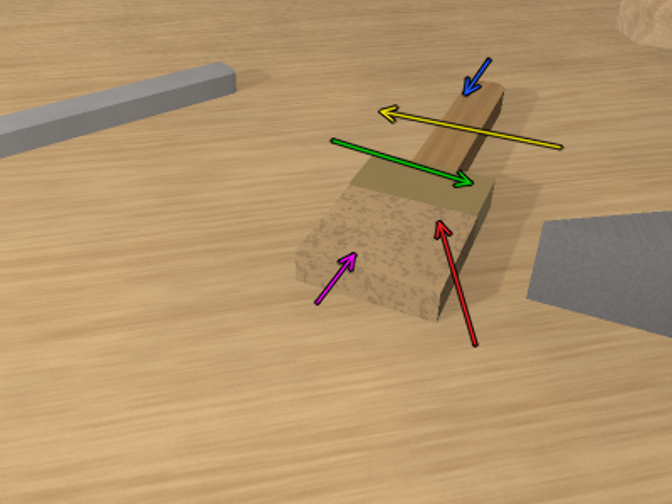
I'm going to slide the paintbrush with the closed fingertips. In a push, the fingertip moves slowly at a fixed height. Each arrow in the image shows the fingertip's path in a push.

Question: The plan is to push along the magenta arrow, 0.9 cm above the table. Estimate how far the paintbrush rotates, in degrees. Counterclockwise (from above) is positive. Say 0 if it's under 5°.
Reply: 0
